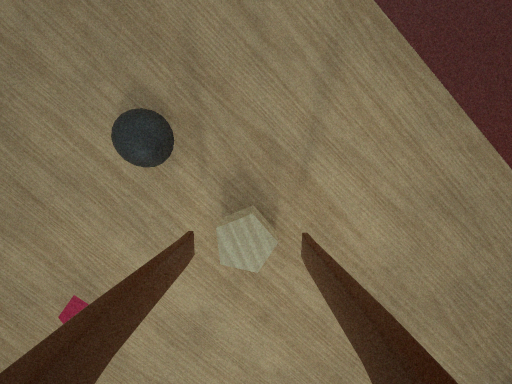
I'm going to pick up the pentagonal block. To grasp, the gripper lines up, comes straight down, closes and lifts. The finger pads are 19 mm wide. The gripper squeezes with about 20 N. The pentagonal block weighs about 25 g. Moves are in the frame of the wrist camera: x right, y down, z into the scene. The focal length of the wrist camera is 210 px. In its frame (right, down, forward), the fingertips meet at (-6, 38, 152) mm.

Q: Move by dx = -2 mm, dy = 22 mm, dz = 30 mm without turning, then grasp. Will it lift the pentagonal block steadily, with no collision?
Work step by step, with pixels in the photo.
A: Open fingertips: (202, 259) and (291, 261)
Their height above the table: 11 mm
Way in: clear.
The fingers overlap it by 14 mm from their tips.
Width at the pads: 36 mm
Once gripped, the pads press on it about 20° from head-on.
Weight: about 25 g
Center of mass: (245, 238), 18 mm horizontally from the middle of where it's gripped
The pads can hold that.
Answer: Yes

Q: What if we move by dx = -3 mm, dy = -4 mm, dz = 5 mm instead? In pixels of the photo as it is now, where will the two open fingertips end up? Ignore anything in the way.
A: (192, 235) and (296, 237)

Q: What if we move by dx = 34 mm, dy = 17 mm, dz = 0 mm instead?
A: (241, 265) and (348, 267)

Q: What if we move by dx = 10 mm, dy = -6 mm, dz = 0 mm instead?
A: (208, 235) and (315, 236)

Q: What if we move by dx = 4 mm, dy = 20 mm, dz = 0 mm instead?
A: (199, 271) and (307, 272)

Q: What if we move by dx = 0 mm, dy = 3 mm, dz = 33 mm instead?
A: (205, 237) and (293, 238)

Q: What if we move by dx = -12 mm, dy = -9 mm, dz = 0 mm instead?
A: (177, 231) and (284, 232)
